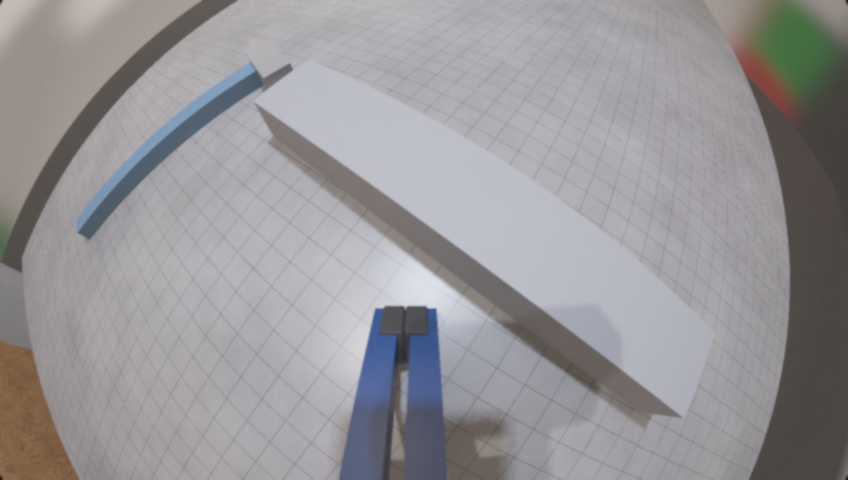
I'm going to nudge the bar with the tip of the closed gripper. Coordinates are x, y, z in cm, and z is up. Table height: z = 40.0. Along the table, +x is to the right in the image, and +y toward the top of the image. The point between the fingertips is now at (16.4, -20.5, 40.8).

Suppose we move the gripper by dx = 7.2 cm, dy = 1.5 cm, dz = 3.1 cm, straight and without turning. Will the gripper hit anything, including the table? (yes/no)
yes

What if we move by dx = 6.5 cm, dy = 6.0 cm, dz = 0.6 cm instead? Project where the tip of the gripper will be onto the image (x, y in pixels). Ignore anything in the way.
(549, 183)

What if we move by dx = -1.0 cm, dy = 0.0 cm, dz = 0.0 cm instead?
(380, 320)

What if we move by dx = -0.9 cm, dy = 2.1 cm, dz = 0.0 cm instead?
(385, 268)

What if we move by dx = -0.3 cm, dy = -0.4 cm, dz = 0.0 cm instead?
(397, 331)
